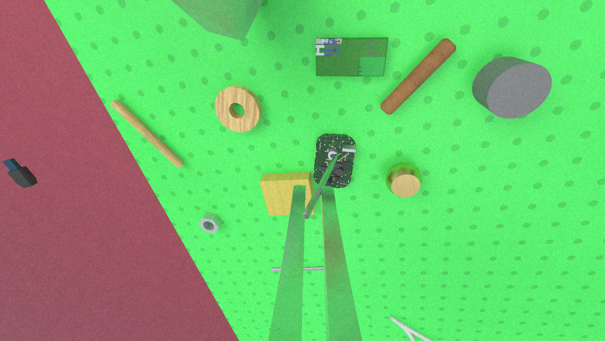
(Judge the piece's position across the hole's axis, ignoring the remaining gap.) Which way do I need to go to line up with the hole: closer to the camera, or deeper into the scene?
Deeper into the scene.
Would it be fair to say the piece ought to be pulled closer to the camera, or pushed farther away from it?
pushed
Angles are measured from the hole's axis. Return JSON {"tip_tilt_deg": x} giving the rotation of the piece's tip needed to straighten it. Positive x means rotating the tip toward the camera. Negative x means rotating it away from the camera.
{"tip_tilt_deg": 4}
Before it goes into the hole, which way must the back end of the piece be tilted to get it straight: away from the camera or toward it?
The back end must be tilted 4° away from the camera.
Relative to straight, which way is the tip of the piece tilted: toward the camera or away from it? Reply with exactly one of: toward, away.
away
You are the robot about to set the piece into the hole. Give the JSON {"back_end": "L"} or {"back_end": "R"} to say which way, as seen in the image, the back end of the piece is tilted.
{"back_end": "L"}
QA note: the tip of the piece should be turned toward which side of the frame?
Left
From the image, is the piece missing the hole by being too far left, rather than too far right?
No
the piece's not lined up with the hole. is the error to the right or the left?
to the right
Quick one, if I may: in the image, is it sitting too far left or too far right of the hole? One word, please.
right
